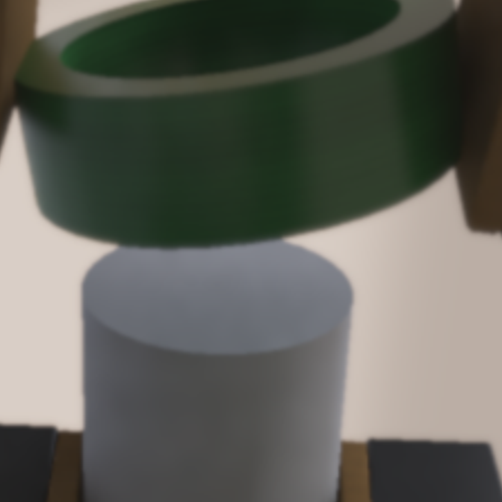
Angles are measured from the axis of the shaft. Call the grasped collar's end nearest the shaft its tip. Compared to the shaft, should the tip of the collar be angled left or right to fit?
Left.

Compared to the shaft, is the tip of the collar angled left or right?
Right.

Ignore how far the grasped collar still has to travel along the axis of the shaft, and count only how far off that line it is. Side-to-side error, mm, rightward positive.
1.7 mm

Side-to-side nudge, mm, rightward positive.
-1.7 mm

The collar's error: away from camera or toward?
Toward the camera.

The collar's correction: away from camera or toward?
Away from the camera.

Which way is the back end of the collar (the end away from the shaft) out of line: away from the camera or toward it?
Away from the camera
